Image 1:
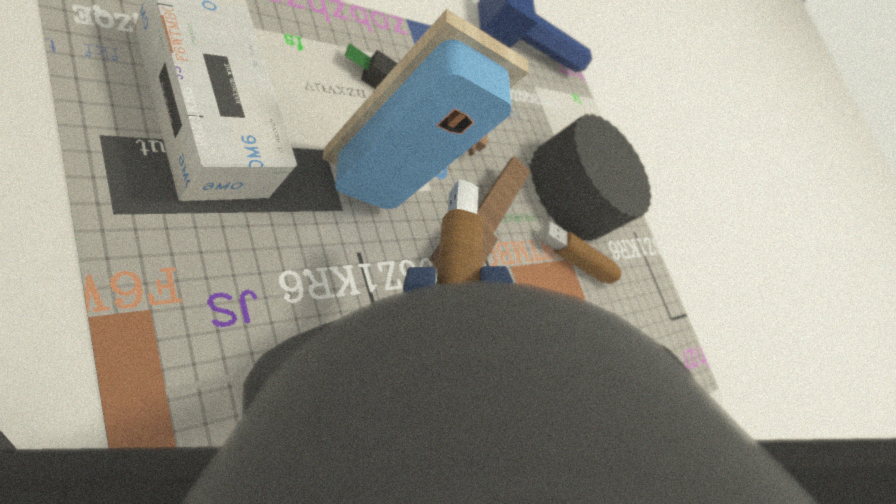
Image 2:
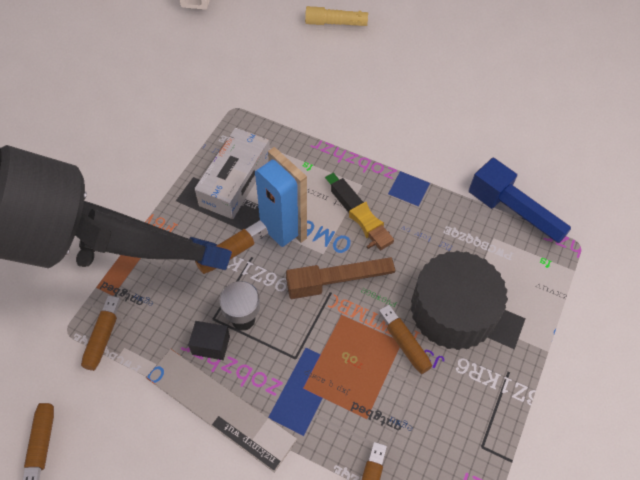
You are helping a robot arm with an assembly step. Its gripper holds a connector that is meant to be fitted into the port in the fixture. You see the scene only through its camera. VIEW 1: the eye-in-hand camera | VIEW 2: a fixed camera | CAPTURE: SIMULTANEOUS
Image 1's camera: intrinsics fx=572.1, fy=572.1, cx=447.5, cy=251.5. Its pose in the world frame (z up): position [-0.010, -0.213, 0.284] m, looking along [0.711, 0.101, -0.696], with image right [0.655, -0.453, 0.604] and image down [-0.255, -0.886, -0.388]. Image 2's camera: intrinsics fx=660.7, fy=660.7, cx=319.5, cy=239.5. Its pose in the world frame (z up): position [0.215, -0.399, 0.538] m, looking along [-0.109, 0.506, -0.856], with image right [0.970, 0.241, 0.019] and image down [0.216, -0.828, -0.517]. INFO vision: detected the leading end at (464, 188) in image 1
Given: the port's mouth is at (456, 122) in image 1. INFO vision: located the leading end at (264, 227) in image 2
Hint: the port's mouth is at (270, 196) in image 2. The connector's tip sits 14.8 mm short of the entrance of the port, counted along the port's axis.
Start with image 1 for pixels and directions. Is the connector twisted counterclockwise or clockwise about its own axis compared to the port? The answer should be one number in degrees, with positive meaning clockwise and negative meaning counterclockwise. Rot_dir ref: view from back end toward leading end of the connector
-15
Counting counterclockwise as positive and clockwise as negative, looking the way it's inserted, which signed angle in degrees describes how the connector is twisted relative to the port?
15°
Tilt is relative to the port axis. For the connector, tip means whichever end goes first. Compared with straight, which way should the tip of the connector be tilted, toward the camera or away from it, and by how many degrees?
Toward the camera, 3°
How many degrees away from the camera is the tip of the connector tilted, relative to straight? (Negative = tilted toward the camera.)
3°
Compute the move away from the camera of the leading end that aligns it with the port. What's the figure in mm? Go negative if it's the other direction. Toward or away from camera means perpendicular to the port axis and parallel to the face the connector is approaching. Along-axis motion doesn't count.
-14.6
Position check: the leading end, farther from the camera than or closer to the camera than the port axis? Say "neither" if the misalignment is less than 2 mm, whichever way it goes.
Farther
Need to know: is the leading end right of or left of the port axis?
Right
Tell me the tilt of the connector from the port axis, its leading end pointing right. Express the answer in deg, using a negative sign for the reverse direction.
4
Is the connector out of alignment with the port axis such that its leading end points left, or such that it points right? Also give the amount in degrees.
Right, 4°
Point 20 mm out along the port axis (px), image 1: (457, 175)
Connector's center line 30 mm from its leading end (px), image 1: (459, 269)
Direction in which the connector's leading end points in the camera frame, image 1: [0.06, -0.85, 0.52]
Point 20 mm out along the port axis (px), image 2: (247, 213)
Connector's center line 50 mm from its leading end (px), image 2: (200, 267)
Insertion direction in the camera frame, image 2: [0.74, -0.57, 0.36]
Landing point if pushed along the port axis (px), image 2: (281, 214)
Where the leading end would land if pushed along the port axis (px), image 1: (463, 152)
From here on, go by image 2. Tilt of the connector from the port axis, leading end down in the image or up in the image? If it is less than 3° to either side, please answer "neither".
Down
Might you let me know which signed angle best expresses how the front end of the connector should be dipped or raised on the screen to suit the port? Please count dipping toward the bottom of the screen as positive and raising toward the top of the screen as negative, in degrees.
-4°
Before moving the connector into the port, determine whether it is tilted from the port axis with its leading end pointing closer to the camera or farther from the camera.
Closer
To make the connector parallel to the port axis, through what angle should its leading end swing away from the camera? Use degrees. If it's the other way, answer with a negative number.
3
